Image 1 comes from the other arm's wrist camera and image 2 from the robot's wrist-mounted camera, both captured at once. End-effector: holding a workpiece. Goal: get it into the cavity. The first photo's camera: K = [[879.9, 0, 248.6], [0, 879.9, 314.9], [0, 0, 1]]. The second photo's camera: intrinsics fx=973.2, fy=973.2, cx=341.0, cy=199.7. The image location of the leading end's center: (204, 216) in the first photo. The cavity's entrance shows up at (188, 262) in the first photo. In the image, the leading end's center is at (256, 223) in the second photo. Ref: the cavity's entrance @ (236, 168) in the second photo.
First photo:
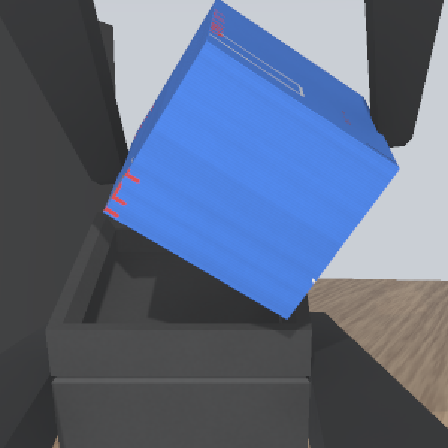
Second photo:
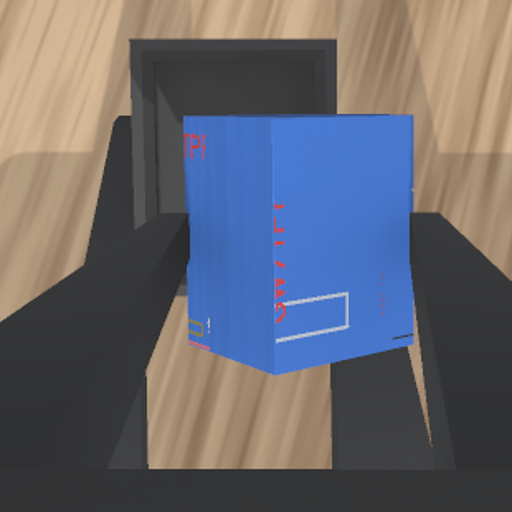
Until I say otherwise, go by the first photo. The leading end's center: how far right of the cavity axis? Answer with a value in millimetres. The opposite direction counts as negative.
2.7
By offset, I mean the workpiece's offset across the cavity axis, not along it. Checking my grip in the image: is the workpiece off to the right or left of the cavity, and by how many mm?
Right, 2.7 mm
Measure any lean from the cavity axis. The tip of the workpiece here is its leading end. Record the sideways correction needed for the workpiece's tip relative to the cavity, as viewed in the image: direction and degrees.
Right, 32.8°
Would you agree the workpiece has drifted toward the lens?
Yes
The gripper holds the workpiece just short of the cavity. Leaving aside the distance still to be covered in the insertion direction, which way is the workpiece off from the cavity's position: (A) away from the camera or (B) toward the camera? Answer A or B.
B
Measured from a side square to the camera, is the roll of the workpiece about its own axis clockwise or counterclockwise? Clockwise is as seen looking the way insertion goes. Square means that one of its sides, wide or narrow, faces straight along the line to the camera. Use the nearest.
counterclockwise
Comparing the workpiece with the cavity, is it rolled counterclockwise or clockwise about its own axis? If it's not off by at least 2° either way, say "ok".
ok
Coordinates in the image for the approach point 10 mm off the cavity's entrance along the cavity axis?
(186, 207)
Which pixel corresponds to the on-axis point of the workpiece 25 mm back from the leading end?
(294, 80)
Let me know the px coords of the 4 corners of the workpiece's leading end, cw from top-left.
(136, 132), (278, 219), (286, 319), (102, 212)
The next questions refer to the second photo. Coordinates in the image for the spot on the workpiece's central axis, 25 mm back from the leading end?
(343, 238)
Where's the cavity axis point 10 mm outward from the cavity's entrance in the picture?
(236, 172)
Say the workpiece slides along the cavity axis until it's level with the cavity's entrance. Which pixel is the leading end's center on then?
(254, 216)
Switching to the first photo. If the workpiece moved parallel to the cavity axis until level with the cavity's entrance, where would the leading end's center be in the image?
(205, 285)
